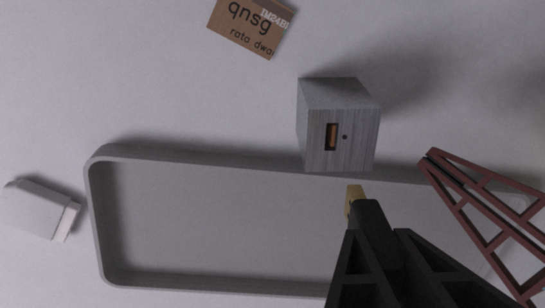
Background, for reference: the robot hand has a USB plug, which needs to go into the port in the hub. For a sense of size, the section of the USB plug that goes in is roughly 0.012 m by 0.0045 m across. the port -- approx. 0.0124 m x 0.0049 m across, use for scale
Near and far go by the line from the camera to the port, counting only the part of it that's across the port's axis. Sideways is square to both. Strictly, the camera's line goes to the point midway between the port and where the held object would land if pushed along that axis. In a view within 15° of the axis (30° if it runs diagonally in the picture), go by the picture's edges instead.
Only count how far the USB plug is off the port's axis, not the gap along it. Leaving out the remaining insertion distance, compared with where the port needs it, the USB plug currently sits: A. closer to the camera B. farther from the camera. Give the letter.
B
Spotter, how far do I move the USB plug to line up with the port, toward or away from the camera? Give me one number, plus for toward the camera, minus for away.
+8.9 mm
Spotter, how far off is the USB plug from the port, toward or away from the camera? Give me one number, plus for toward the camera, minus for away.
-8.9 mm
